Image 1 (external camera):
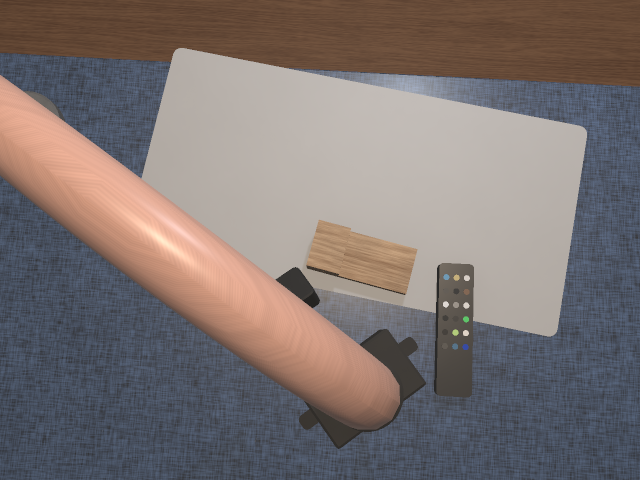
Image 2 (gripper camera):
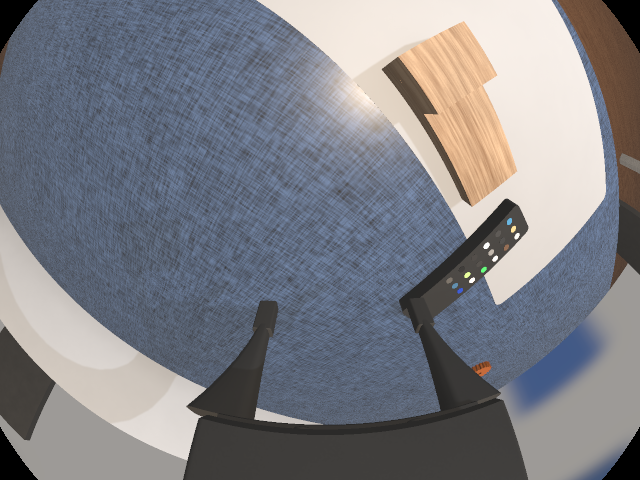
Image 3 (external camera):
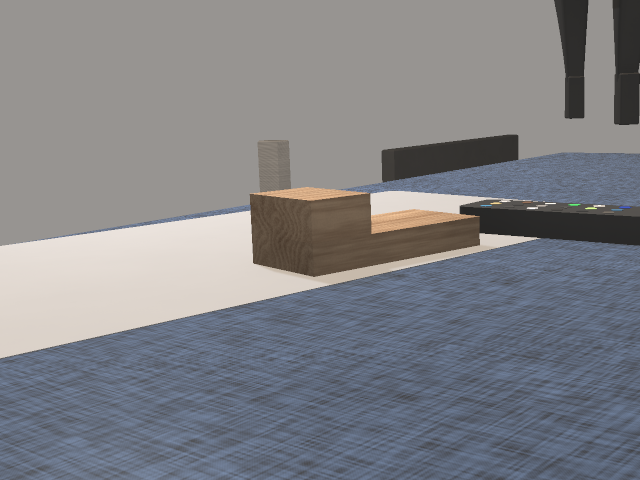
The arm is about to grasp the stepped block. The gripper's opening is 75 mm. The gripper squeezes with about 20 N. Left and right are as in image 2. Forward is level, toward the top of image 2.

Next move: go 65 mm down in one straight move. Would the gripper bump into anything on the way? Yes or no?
No
